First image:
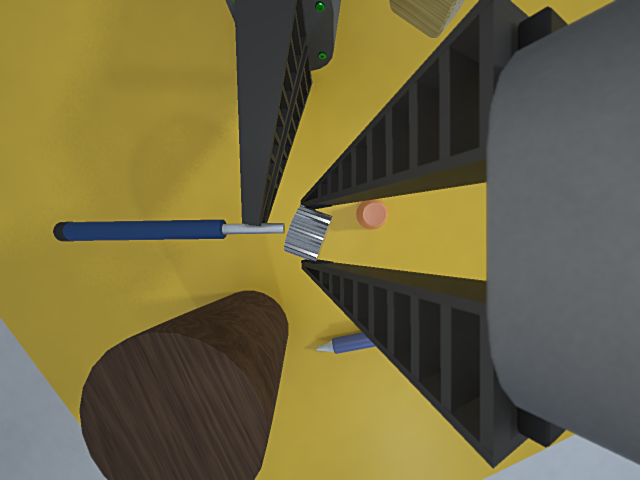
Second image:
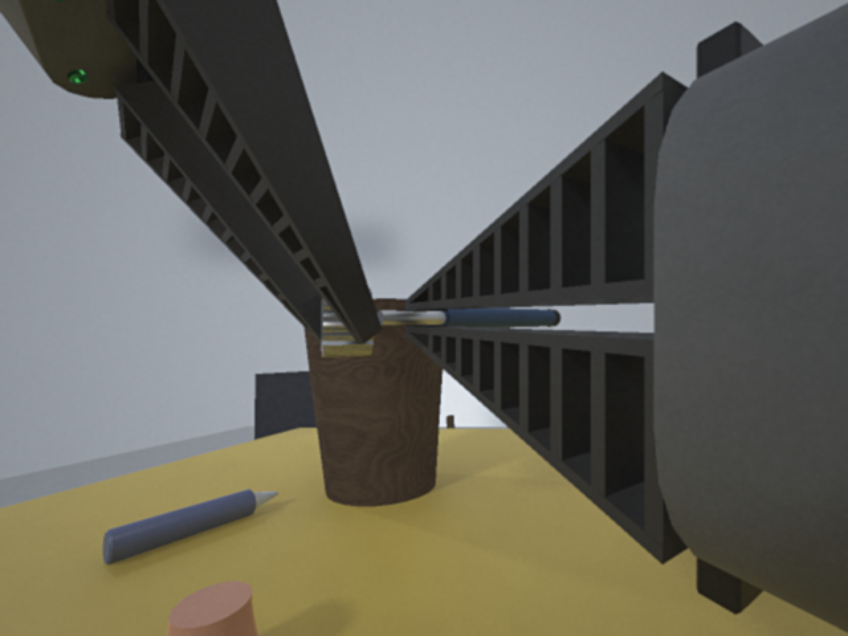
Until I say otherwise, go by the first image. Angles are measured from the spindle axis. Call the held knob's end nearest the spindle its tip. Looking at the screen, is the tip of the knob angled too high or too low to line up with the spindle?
Too high
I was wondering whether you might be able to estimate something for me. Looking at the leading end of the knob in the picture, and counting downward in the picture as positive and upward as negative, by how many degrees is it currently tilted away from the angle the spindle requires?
-21°
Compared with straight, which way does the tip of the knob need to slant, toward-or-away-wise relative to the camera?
Toward the camera
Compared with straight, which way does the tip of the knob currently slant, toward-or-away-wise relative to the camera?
Away from the camera
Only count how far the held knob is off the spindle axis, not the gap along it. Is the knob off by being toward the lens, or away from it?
Away from the lens, 1.5 mm.
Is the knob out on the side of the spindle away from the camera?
Yes
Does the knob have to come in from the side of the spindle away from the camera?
Yes
